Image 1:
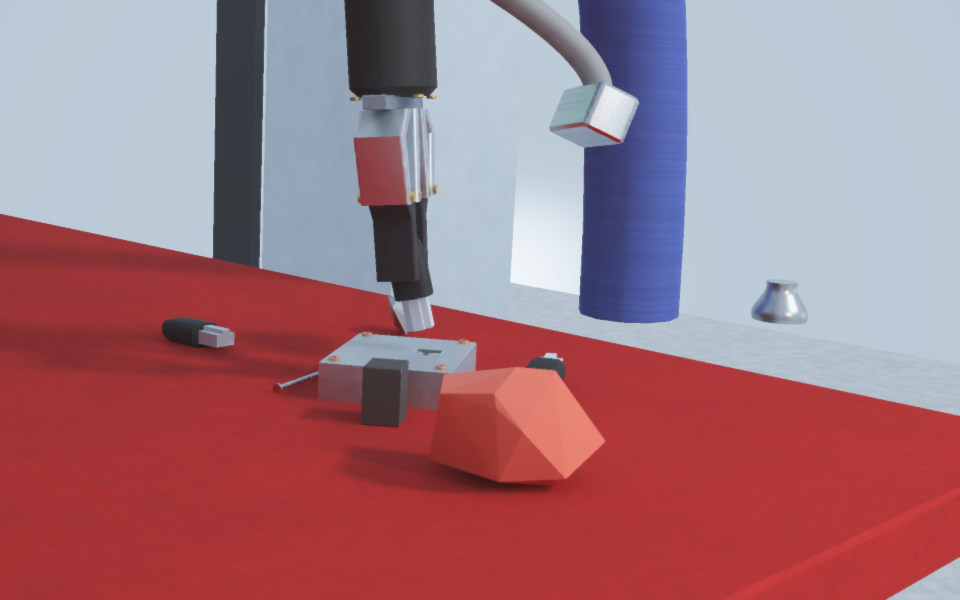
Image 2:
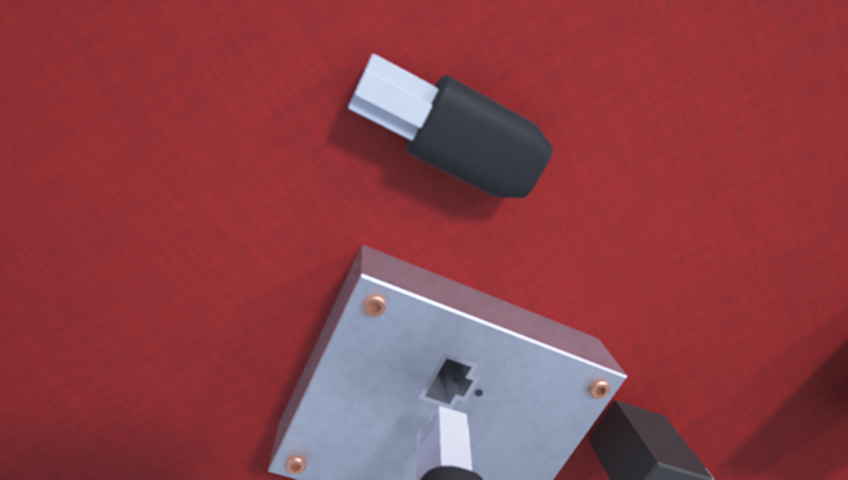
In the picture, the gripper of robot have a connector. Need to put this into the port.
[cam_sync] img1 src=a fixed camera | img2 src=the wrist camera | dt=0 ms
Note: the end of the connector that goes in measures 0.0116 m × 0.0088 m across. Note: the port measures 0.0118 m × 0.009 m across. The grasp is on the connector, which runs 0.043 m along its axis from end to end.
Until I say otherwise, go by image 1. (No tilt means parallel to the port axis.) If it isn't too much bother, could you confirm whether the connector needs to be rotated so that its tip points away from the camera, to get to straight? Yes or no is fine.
Yes
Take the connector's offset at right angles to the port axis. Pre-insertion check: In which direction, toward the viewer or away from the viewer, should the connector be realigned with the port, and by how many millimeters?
Toward the viewer, 2 mm
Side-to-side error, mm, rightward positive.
-4 mm
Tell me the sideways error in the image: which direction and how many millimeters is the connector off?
Left, 4 mm
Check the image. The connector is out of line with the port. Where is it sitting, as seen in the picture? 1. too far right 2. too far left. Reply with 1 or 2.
2
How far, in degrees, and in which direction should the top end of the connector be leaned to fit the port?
14° to the right
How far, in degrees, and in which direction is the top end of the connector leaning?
14° to the left
